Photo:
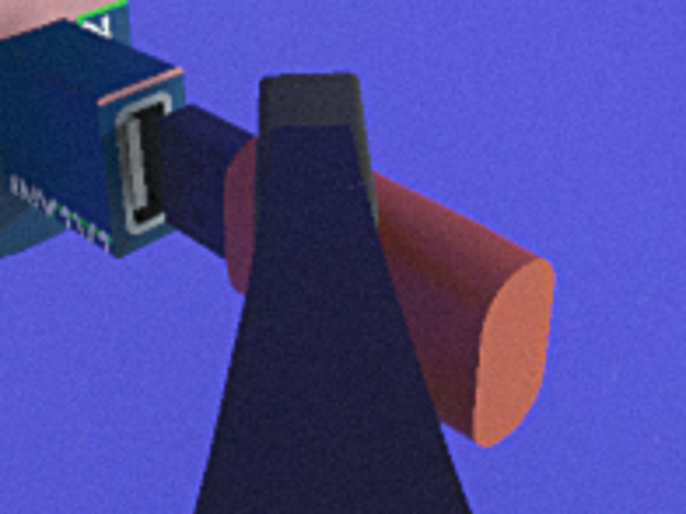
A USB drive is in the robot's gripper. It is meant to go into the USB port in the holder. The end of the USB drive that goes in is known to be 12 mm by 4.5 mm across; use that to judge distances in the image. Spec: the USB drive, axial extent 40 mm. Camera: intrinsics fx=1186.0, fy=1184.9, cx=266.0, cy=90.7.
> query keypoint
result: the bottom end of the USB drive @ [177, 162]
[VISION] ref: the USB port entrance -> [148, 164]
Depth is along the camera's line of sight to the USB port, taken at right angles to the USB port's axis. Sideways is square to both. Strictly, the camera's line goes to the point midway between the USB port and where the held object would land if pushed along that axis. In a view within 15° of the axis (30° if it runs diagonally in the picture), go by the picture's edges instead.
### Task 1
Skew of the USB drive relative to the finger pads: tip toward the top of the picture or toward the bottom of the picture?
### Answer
up

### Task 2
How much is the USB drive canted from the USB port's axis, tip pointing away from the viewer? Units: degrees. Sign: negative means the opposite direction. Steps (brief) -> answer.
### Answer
Tip at [177, 162]
30 mm back along its center line: [411, 296]
If it were straight, that would be at [412, 284]
The difference has a component of 5.3 px away from the viewer
At about 6.61 px/mm, that's 5.3 / 6.61 = 0.8 mm
Its rear end leans asin(0.8 / 30) = 2° that way, so its tip points toward the viewer
=> -2

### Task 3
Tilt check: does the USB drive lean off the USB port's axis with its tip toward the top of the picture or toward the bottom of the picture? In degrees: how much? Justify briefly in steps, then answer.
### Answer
Tip at [177, 162]
30 mm back along its center line: [411, 296]
If it were straight, that would be at [412, 284]
The difference has a component of 10.6 px toward the bottom of the picture
At about 12.37 px/mm, that's 10.6 / 12.37 = 0.9 mm
Its rear end leans asin(0.9 / 30) = 2° that way, so its tip points toward the top of the picture
=> up, 2 degrees

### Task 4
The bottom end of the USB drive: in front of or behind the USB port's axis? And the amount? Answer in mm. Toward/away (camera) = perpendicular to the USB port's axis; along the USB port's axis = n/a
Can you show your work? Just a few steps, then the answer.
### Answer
Tip at [177, 162], USB port at [148, 164]
Gap along the axis ≈ 2.8 mm
Pushed straight in, it lands at [159, 153]
Its miss has a component of 4.4 px away from the viewer
Scale that way ≈ 7.21 px/mm
Offset = 4.4 / 7.21 = 0.6 mm
=> behind, 0.6 mm
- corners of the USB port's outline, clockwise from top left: [122, 116], [163, 99], [173, 208], [134, 227]
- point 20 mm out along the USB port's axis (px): [289, 239]
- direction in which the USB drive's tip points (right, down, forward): [-0.68, -0.32, 0.65]
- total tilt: 2 degrees
